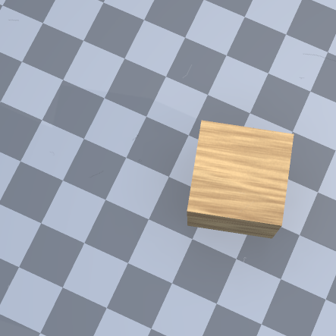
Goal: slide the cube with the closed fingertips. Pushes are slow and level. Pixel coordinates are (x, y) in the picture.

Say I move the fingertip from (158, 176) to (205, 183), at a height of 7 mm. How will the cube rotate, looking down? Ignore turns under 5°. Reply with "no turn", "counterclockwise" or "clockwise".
no turn

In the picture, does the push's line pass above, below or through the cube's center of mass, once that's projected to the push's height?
Through it

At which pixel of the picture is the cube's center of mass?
(238, 181)
